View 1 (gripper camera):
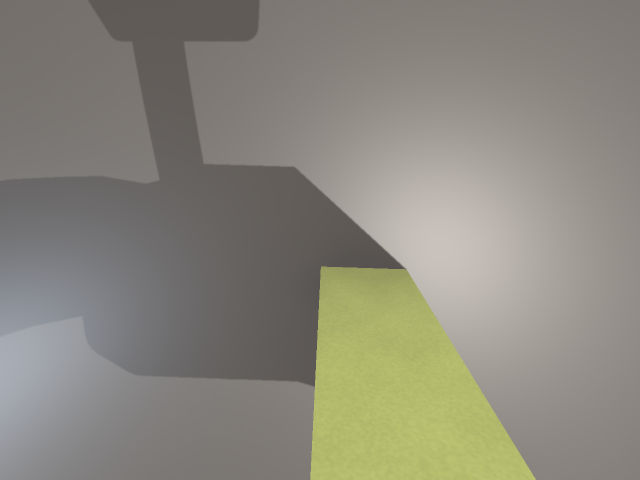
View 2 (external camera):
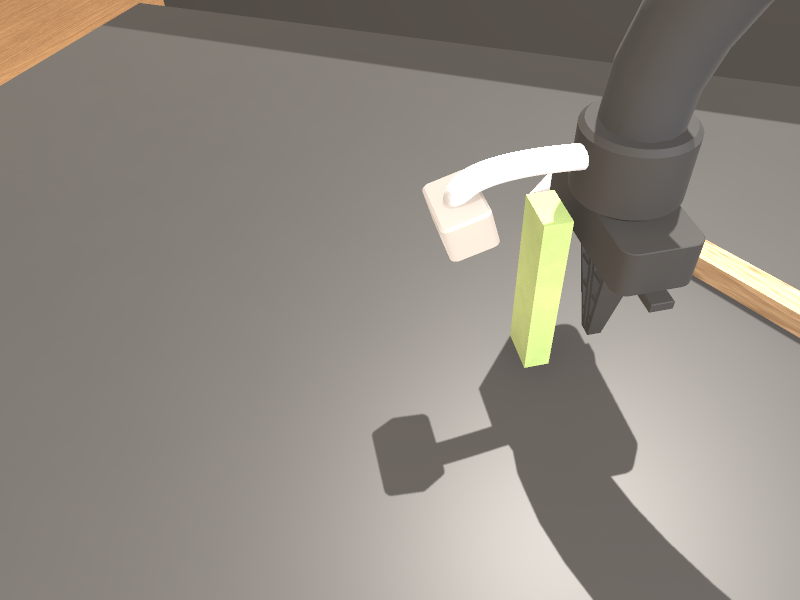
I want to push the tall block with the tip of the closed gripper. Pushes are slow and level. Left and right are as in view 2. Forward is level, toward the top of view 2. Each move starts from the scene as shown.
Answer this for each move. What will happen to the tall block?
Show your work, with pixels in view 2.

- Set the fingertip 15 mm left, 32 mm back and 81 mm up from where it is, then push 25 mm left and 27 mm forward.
Center of mass: (538, 285)
Path: (598, 273) to (545, 243)
The push is 96 mm up, and the edge of the base is 17 mm past the center of mass.
Tipping takes table friction over about 0.2, and most tables have more.
Answer: It starts to tip over.

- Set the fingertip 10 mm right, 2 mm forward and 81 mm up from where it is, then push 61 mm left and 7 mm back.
Center of mass: (538, 285)
Path: (630, 231) to (528, 243)
The push is 96 mm up, and the edge of the base is 9 mm past the center of mass.
Tipping takes table friction over about 0.1, and most tables have more.
Answer: It starts to tip over.
